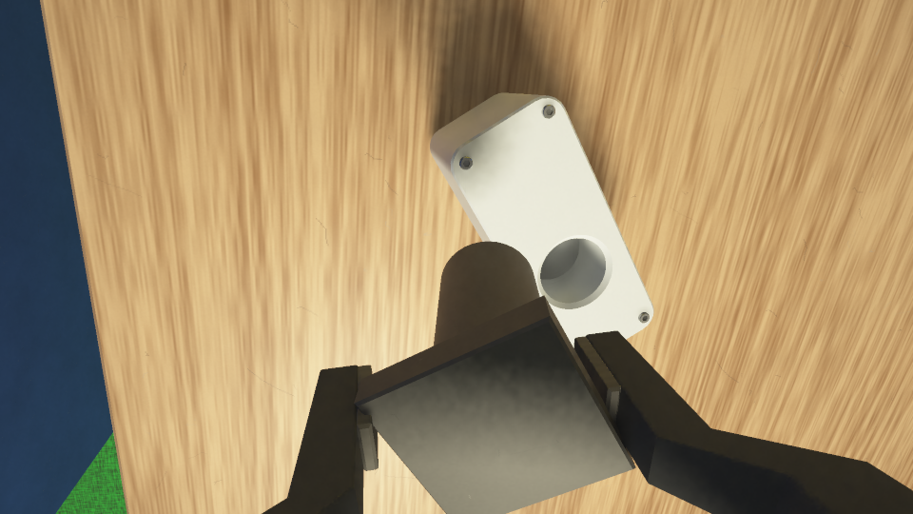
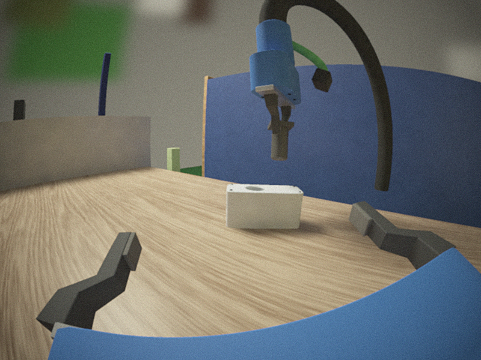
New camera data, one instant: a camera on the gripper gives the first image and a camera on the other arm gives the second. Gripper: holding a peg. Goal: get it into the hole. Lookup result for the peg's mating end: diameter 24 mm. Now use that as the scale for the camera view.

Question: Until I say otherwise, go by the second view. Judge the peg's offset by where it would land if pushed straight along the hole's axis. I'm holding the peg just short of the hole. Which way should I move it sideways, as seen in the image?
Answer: Left.
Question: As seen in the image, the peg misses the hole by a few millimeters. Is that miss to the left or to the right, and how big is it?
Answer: To the right, 29 mm
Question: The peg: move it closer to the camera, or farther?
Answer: Closer
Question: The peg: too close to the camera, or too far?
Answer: Too far
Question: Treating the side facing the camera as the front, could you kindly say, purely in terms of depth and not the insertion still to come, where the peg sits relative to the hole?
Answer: Behind it
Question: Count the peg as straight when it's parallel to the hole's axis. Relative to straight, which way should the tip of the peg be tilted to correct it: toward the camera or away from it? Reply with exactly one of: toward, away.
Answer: away
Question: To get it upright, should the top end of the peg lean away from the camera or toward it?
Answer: toward
